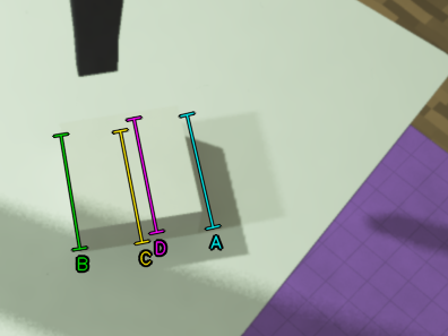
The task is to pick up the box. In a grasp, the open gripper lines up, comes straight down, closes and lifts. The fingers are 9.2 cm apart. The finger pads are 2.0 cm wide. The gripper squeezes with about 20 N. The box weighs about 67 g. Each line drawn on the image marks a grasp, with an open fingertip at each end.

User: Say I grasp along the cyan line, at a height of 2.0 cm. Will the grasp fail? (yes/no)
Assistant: yes
